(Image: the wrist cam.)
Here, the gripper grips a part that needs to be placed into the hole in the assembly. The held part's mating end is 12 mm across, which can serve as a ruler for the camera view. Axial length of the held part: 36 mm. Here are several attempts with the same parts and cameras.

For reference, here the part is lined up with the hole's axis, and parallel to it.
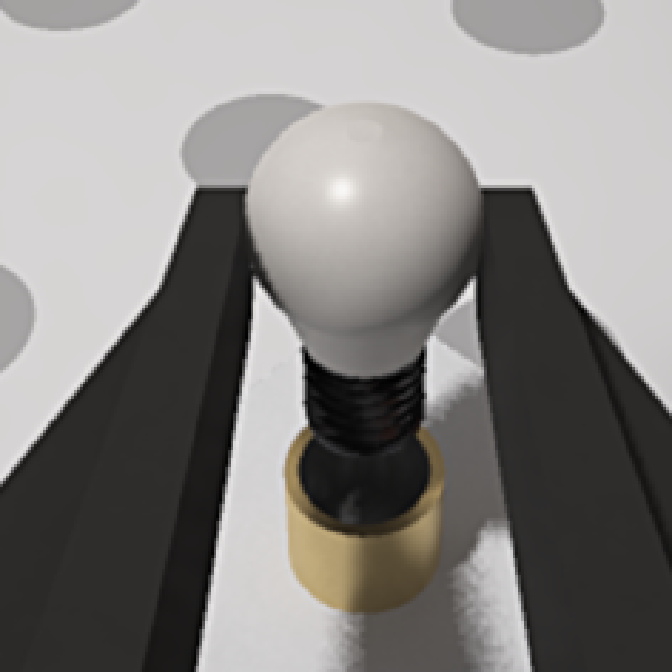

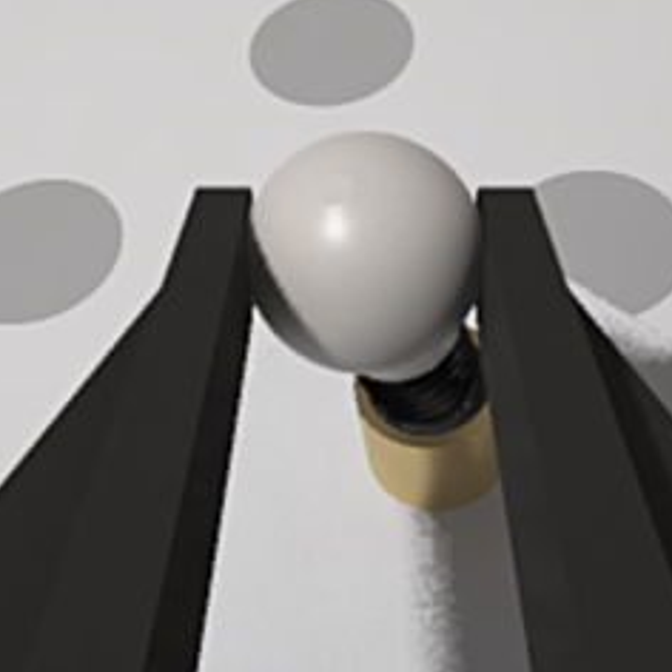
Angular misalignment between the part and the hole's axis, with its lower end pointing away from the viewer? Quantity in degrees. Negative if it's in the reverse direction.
+7
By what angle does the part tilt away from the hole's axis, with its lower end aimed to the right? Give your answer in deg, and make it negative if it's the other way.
+8
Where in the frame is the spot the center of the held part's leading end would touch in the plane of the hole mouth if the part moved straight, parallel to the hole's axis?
(432, 428)
